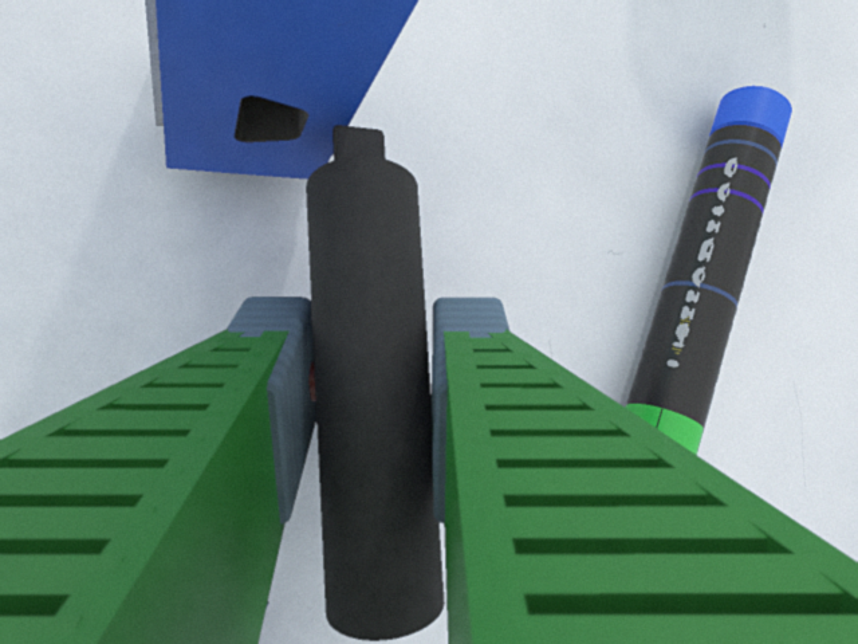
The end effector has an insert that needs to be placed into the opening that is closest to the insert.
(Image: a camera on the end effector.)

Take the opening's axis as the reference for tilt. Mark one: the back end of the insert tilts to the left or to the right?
right
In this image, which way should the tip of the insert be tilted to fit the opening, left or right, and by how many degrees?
Right, 1.9 degrees
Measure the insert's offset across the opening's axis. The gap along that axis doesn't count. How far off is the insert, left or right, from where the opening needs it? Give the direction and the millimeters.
12 mm right
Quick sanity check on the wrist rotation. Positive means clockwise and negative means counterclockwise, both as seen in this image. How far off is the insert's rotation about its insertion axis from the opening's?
-16.6°
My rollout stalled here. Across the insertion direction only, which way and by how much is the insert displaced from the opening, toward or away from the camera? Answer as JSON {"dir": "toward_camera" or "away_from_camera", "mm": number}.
{"dir": "away_from_camera", "mm": 5}
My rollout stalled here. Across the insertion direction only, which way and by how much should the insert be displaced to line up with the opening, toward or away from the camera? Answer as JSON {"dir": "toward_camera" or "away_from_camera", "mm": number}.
{"dir": "toward_camera", "mm": 5}
